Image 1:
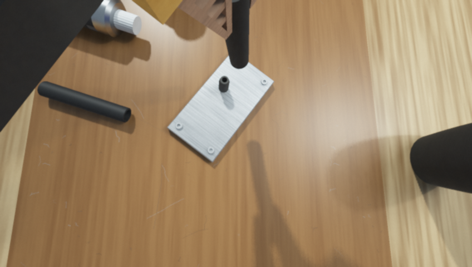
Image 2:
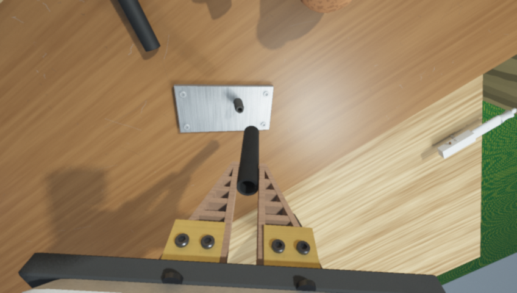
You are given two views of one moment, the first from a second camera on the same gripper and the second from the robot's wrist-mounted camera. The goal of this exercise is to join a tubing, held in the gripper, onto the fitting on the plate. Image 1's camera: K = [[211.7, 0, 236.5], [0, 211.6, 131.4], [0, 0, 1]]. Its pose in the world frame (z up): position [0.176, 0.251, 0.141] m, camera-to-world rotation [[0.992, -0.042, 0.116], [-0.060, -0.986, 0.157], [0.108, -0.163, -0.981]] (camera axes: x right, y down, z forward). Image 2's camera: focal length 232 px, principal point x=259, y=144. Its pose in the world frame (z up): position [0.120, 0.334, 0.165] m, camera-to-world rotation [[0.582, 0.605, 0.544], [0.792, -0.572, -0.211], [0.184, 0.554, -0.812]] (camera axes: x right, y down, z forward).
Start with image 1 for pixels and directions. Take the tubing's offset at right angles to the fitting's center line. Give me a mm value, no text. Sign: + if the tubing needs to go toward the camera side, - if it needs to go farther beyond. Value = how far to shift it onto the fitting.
2.2

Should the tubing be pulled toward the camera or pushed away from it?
pulled

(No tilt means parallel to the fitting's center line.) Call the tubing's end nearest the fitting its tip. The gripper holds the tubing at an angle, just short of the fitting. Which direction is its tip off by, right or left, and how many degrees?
Right, 8 degrees

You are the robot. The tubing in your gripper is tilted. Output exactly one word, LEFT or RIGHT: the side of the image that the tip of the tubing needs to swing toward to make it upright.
LEFT

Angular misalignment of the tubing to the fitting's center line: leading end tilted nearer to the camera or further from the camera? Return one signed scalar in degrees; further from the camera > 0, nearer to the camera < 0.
8

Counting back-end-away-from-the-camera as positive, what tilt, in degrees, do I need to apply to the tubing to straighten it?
8 degrees

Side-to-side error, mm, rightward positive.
6.1 mm

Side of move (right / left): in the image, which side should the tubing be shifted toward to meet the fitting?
Left

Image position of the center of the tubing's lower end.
x=239, y=60

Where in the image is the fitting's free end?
x=224, y=79

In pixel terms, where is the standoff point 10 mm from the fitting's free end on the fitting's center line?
x=225, y=72

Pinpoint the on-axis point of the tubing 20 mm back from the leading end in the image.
x=237, y=41

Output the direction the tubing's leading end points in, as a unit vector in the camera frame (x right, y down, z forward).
[0.05, 0.04, 1.00]

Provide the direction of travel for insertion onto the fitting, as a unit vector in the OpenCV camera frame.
[-0.11, 0.16, 0.98]

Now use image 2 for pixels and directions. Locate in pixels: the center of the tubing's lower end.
x=251, y=132

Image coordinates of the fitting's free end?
x=240, y=109

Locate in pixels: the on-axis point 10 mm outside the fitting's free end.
x=241, y=116

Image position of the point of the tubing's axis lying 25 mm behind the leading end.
x=250, y=153

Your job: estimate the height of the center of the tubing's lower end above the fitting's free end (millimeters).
23.1

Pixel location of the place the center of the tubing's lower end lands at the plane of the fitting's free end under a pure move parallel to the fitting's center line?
x=246, y=115

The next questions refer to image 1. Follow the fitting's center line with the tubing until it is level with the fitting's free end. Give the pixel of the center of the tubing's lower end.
x=234, y=78
